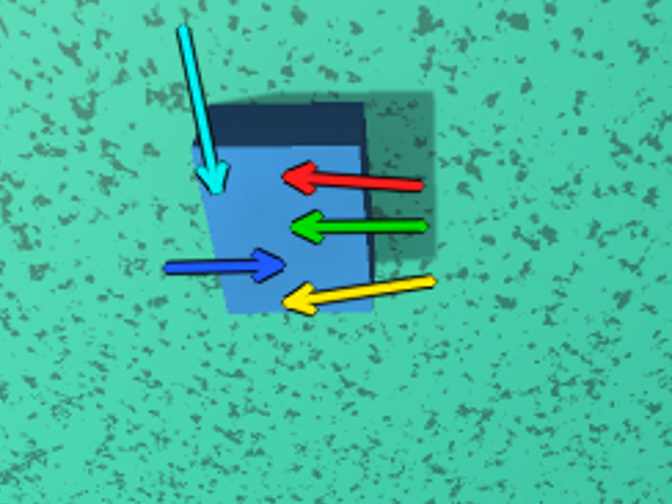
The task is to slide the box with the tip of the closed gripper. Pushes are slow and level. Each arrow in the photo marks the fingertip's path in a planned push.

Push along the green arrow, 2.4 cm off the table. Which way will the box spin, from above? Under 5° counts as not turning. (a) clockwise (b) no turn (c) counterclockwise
b
